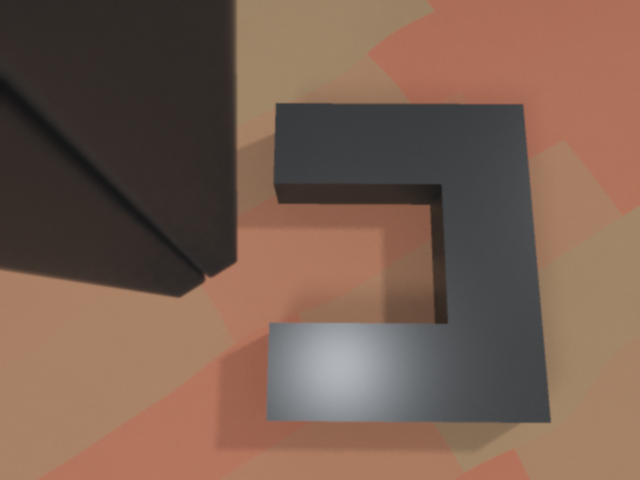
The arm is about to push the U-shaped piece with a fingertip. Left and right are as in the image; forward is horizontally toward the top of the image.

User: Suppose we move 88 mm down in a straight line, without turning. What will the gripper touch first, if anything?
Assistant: Nothing
